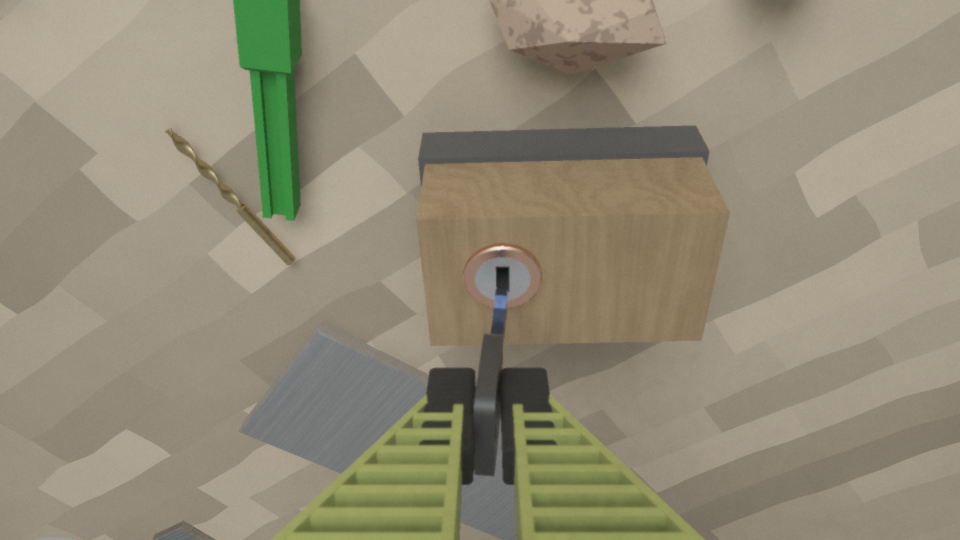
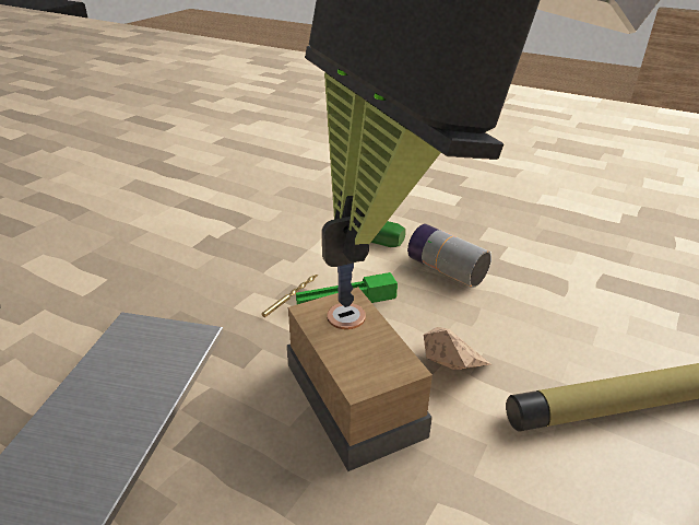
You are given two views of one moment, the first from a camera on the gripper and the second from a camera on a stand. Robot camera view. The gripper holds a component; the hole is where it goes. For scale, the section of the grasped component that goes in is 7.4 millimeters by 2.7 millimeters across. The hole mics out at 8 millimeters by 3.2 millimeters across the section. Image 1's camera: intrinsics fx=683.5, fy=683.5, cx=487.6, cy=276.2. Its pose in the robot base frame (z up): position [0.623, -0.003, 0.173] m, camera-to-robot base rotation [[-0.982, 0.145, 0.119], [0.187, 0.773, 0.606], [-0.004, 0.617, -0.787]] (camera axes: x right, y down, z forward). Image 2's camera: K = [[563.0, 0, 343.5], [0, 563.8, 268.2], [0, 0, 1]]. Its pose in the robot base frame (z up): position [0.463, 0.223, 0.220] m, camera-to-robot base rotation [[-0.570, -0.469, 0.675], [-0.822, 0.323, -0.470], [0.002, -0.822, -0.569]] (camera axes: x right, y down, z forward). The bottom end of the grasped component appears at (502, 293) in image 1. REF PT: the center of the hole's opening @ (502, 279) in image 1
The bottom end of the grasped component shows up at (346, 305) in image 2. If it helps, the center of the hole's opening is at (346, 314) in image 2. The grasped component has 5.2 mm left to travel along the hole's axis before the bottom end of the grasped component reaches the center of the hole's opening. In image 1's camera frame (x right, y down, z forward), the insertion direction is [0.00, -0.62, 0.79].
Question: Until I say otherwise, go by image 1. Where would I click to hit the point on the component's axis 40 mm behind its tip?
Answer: (486, 422)
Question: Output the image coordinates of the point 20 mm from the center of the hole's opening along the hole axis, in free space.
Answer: (503, 336)
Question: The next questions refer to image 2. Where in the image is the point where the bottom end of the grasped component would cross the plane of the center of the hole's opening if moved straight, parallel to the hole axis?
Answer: (346, 313)
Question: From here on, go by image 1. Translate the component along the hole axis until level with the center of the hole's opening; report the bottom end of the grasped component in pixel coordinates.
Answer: (502, 279)
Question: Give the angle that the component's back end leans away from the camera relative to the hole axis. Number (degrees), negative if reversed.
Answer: -2
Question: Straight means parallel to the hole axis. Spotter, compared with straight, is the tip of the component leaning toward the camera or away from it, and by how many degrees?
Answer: Away from the camera, 2°
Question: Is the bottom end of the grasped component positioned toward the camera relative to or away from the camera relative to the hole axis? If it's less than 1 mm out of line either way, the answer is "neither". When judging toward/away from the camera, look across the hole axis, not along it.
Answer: neither
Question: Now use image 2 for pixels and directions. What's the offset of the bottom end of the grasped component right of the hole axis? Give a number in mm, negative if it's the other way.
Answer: 0.0
